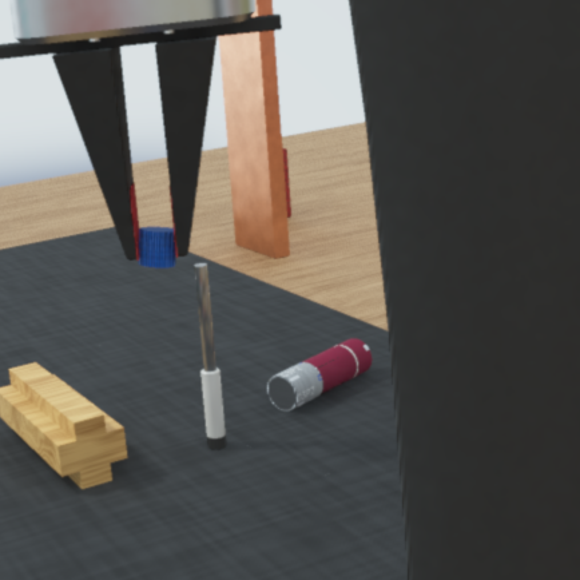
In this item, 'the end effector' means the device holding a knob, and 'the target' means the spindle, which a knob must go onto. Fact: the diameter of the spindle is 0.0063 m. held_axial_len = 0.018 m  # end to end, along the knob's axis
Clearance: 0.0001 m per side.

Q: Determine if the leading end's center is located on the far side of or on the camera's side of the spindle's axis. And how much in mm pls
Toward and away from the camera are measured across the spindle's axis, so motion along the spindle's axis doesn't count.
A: Hard to tell from this view: probably between 6.0 mm to the camera's side and 6.0 mm to the far side. A closer look or another angle would help.
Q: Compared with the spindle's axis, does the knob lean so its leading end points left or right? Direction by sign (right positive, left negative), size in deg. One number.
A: -9
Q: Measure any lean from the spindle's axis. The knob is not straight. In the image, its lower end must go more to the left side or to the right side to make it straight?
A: right
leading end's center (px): (156, 264)
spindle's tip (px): (200, 265)
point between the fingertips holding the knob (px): (158, 254)
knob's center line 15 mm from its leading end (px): (158, 234)
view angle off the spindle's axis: 75 deg
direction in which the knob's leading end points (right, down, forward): [-0.04, 0.98, 0.21]
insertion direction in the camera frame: [0.11, 0.95, 0.28]
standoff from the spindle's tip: 2.1 mm
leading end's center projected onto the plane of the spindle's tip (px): (157, 268)
